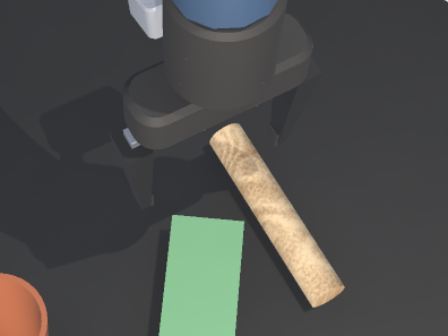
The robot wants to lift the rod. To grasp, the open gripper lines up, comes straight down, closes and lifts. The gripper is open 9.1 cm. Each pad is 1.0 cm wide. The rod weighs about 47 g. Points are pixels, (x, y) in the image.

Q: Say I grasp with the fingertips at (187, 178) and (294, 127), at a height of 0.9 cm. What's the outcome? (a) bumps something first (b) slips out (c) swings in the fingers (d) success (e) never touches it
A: d
